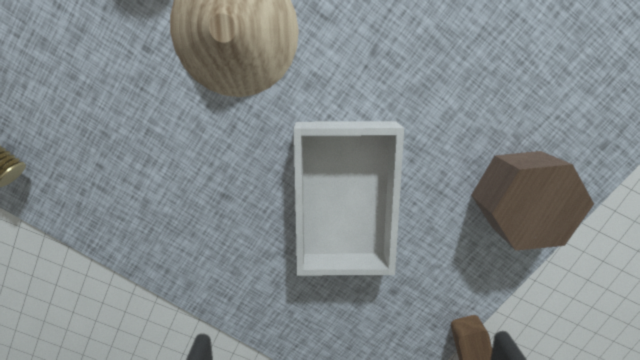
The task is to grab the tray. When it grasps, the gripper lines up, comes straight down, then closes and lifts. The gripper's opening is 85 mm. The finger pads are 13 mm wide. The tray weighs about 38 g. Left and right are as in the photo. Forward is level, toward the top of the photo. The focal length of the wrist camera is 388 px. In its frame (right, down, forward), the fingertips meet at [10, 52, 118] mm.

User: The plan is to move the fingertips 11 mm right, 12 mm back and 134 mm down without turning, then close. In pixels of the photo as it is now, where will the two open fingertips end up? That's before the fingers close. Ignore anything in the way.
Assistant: [284, 215] and [416, 214]

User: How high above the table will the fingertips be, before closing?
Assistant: 11 mm

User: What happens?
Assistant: It's held firmly, and lifts cleanly.
